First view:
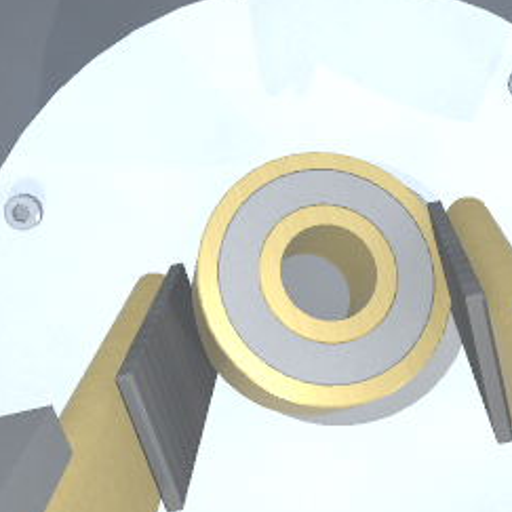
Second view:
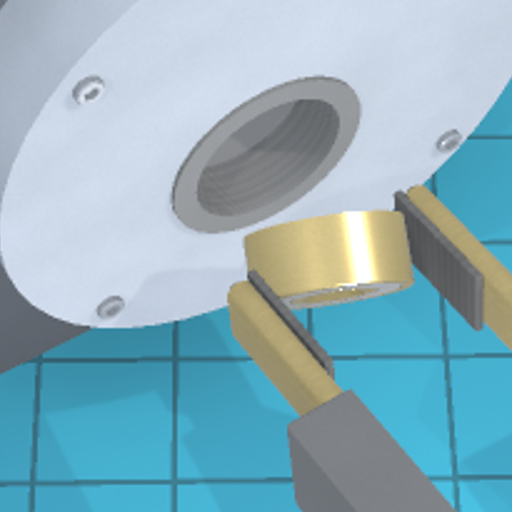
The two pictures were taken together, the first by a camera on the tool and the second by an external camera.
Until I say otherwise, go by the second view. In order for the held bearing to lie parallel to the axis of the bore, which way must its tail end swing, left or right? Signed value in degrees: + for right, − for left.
26.8
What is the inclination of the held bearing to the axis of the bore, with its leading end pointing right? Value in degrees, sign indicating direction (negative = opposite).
26.8
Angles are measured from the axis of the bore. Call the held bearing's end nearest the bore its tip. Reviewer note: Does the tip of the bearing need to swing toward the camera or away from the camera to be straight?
The tip needs to swing 18.0° away from the camera.
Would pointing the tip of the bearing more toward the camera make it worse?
Yes
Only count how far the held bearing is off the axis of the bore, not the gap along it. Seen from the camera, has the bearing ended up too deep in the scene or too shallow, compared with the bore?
Too deep
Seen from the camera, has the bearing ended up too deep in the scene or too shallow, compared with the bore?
Too deep
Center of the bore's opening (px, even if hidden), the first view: (338, 301)
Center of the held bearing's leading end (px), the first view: (307, 296)
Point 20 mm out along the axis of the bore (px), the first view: (340, 337)
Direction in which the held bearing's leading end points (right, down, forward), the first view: [-0.20, 0.35, 0.91]
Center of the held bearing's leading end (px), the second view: (323, 227)
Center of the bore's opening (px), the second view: (268, 158)
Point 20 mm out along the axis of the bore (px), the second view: (313, 220)
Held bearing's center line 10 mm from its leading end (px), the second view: (329, 269)
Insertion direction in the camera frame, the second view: [-0.52, -0.70, 0.48]
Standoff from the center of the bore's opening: 19 mm
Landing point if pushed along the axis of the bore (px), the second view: (281, 170)
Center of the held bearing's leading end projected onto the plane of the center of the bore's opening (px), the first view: (309, 267)
